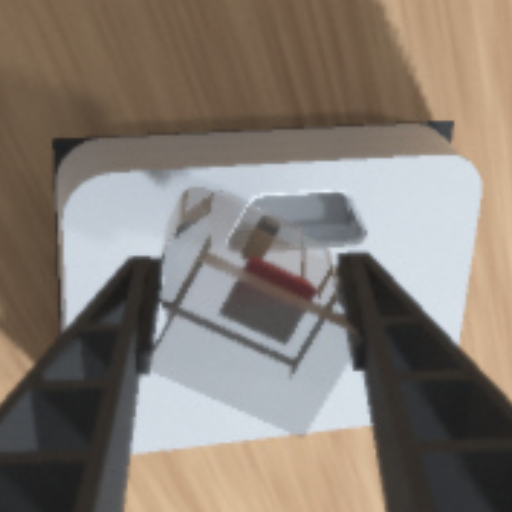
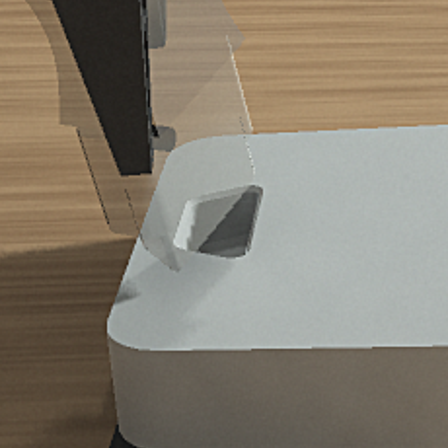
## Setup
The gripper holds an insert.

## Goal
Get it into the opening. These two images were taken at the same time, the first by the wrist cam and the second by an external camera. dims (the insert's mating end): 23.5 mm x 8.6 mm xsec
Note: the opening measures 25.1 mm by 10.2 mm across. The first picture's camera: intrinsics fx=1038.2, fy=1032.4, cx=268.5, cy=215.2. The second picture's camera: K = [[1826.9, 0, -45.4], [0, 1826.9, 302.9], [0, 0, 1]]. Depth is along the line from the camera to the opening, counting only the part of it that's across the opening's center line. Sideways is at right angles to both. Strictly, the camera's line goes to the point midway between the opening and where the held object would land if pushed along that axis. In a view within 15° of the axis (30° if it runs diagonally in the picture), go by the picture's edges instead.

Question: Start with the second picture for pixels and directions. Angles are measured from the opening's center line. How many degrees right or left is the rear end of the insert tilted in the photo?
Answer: 9° left.
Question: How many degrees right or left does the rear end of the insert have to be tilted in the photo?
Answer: 9° right.
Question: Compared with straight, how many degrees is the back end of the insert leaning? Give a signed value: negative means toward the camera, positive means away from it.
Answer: -12°
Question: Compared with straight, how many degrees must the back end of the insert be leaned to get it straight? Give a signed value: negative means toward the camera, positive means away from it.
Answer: +12°
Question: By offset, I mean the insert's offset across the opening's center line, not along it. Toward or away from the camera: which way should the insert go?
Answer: Away from the camera
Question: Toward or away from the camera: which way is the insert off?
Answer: Toward the camera
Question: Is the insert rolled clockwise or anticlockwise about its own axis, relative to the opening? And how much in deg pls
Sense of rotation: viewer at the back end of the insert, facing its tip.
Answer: clockwise, 26°
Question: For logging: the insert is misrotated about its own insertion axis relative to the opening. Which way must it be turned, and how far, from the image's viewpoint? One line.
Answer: counterclockwise 26 degrees
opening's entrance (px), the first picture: (298, 221)
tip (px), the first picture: (249, 227)
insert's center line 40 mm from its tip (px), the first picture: (252, 327)
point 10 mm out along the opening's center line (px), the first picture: (314, 247)
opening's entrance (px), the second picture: (217, 221)
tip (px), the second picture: (194, 220)
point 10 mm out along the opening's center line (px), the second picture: (212, 160)
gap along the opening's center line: 4.8 mm
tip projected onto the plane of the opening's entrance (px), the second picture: (197, 250)
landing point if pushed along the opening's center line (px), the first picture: (243, 215)
